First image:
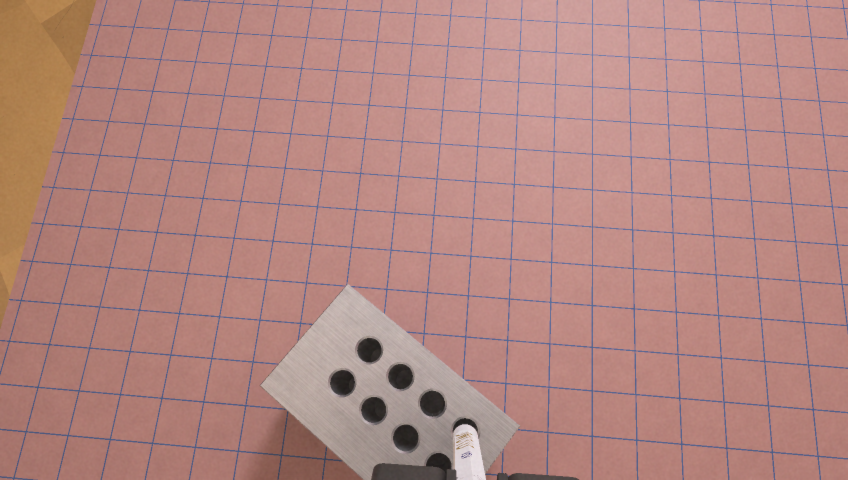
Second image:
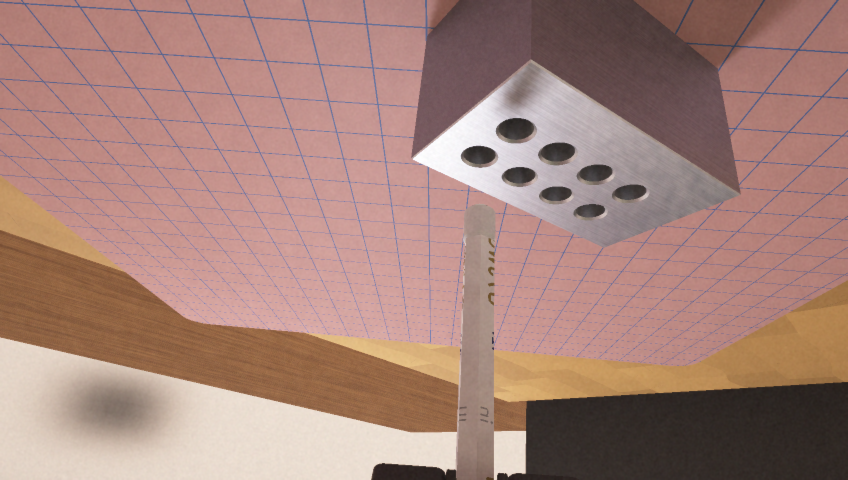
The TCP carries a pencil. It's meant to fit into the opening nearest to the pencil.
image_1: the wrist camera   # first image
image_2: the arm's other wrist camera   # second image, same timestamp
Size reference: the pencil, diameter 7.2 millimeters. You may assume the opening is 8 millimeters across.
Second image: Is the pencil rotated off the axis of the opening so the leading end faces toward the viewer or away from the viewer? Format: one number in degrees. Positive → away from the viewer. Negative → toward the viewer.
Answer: 8

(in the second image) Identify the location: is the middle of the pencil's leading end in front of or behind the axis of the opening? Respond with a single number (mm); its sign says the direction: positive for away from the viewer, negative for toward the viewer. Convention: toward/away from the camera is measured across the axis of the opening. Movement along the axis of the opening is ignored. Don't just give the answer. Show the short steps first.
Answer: Leading end at x=479, y=210, opening at x=479, y=157
Gap along the axis ≈ 15.5 mm
Pushed straight in, it lands at x=483, y=155
Its miss has a component of 1.3 px toward the viewer
Scale that way ≈ 2.4 px/mm
Offset = 1.3 / 2.4 = 0.5 mm
Answer: -0.5

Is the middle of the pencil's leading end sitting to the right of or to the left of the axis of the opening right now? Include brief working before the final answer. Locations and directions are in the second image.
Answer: Leading end at x=479, y=210, opening at x=479, y=157
Gap along the axis ≈ 15.5 mm
Pushed straight in, it lands at x=483, y=155
Its miss has a component of 3.7 px to the right
Scale that way ≈ 4.09 px/mm
Offset = 3.7 / 4.09 = 0.9 mm
Answer: Right
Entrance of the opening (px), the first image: x=465, y=431
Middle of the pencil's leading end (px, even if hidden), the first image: x=465, y=436
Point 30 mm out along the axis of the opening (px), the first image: x=471, y=438
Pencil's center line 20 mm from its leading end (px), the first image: x=466, y=454
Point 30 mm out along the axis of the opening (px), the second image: x=472, y=268
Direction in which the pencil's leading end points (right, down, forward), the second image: [0.07, -0.82, 0.56]
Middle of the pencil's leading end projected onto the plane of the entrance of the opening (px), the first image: x=462, y=433
